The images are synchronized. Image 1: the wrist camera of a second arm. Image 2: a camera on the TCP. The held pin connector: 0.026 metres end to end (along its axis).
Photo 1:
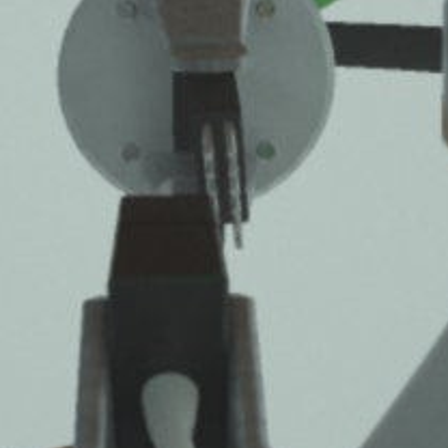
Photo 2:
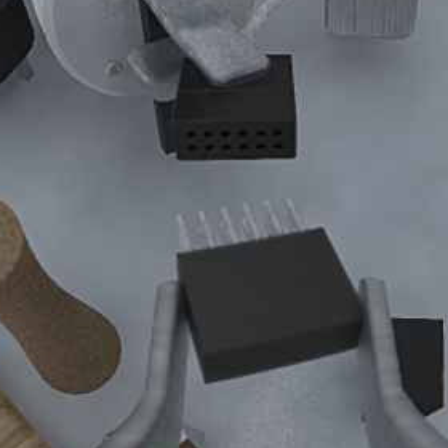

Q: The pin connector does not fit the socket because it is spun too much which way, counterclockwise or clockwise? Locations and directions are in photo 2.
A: clockwise
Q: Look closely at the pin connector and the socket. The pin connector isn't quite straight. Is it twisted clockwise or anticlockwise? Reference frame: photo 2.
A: clockwise
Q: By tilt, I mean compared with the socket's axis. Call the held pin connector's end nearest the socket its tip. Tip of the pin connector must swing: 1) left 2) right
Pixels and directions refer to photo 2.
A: 2
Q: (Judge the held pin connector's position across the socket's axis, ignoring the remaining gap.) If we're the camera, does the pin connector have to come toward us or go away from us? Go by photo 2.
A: away from us
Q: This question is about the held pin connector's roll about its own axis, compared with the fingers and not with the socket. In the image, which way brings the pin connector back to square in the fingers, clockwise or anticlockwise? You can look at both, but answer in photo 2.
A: anticlockwise
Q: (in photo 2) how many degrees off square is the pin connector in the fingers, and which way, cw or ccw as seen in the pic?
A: 5° cw
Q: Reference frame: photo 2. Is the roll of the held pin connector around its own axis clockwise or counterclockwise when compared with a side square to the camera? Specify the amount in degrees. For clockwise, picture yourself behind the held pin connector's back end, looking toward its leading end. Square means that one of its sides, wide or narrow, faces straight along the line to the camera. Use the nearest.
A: 16° clockwise
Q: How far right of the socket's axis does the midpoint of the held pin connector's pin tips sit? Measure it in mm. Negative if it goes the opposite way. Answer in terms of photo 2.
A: 0.5
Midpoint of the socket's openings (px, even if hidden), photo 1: (168, 290)
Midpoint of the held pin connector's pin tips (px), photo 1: (224, 203)
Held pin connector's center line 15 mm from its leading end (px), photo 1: (218, 151)
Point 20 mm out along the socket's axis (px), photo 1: (167, 231)
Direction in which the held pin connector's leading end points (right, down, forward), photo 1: [0.01, 0.42, -0.91]
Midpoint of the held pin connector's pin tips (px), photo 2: (234, 216)
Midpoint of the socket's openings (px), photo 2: (234, 141)
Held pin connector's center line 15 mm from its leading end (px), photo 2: (262, 289)
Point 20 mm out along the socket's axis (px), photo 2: (231, 214)
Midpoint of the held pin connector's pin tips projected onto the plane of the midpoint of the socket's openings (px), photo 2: (238, 106)
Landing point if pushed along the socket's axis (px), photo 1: (241, 280)
